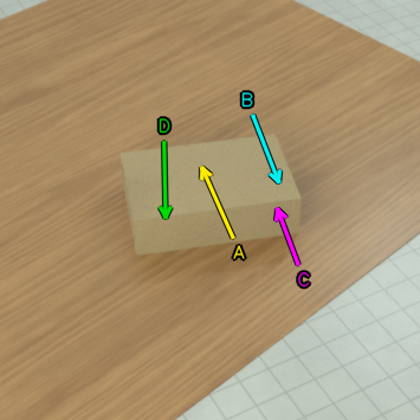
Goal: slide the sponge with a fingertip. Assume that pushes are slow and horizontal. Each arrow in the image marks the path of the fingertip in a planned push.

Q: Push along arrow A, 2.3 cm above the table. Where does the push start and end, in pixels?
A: From (232, 237) to (202, 168)

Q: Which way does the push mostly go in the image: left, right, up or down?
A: up

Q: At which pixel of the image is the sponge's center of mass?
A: (208, 192)

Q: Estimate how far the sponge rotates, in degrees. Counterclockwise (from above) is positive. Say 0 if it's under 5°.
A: 0
